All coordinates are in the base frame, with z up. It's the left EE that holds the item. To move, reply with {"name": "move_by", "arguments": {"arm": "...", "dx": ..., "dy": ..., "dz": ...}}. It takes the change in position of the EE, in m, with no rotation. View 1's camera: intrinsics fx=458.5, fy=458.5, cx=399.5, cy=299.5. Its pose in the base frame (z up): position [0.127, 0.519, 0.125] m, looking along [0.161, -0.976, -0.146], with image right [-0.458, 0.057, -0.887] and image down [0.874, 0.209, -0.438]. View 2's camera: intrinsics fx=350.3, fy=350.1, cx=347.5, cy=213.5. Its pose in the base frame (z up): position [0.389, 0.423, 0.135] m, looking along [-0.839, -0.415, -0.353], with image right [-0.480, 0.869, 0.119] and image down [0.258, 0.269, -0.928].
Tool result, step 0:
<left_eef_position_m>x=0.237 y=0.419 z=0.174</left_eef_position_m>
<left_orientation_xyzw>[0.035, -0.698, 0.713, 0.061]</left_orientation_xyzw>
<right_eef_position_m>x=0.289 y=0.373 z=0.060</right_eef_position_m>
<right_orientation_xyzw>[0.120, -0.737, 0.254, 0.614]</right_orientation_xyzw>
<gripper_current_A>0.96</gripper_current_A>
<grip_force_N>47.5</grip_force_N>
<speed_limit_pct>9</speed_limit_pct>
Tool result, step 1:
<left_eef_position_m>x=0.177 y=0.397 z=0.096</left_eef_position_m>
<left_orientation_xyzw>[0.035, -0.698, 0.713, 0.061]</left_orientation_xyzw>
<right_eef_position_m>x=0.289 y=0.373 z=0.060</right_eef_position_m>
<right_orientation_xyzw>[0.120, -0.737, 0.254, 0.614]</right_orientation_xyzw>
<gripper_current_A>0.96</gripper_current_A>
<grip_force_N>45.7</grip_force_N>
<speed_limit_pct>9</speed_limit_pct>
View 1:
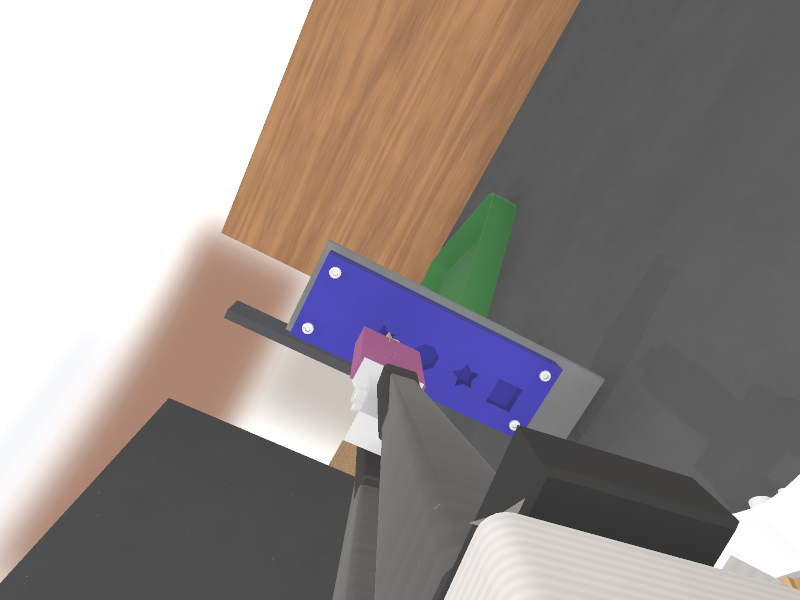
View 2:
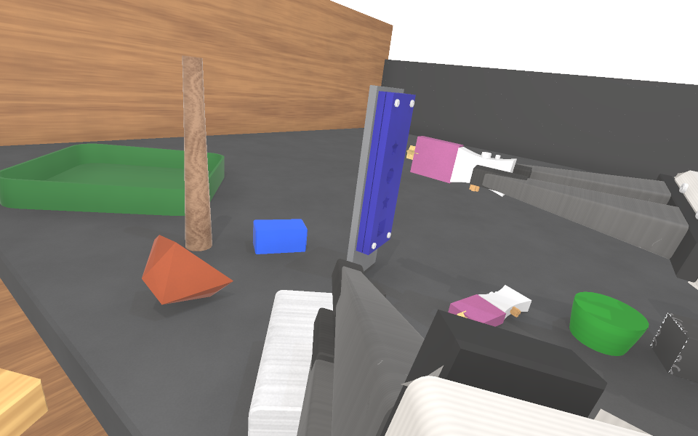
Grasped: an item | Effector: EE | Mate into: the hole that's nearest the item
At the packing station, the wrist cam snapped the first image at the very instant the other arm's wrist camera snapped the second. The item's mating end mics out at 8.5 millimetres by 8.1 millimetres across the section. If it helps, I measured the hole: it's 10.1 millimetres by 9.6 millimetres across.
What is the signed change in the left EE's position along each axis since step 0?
x=-0.060 y=-0.022 z=-0.078

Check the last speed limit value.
9%

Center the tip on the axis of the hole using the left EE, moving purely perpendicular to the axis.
{"name": "move_by", "arguments": {"arm": "left", "dx": 0.002, "dy": 0.000, "dz": 0.001}}
